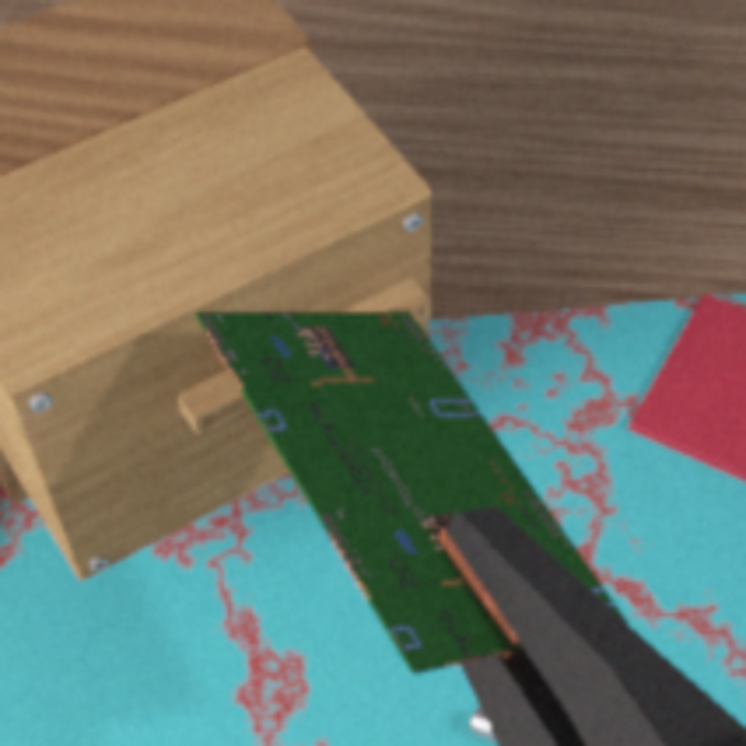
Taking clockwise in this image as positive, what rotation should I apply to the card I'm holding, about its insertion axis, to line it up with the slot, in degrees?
-31°
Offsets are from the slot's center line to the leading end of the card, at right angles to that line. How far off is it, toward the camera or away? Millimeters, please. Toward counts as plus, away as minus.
+25.5 mm
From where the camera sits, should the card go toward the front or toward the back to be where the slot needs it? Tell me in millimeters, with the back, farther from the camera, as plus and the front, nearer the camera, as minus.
+25.5 mm
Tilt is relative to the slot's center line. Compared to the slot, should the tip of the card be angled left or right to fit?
Left.
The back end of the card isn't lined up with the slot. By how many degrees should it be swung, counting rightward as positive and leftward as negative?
+4°
